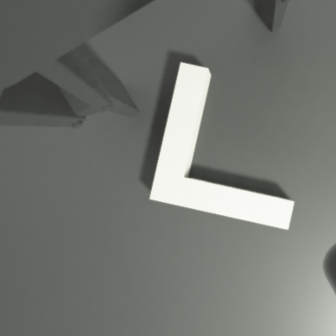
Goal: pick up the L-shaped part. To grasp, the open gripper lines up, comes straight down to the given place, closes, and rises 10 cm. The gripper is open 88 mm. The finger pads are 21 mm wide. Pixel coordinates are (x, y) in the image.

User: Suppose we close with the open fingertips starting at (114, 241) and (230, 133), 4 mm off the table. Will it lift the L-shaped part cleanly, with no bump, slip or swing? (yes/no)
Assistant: yes
